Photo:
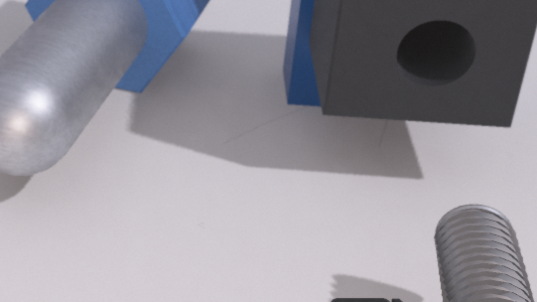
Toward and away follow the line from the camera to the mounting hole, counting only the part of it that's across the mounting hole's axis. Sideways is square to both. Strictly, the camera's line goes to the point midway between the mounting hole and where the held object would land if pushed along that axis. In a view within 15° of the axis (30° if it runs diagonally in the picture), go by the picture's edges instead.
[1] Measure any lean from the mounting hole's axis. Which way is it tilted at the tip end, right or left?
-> right
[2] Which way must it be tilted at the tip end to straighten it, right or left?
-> left
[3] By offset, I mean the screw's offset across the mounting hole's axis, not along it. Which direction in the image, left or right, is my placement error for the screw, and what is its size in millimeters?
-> Left, 4.0 mm
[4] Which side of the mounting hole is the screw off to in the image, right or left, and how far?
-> Left, 4.0 mm
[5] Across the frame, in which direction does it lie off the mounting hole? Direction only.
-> left
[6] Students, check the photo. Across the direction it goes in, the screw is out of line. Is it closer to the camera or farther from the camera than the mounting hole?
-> Farther
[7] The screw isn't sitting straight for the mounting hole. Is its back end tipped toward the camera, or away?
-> Toward
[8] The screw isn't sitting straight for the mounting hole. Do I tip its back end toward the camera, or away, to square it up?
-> Away
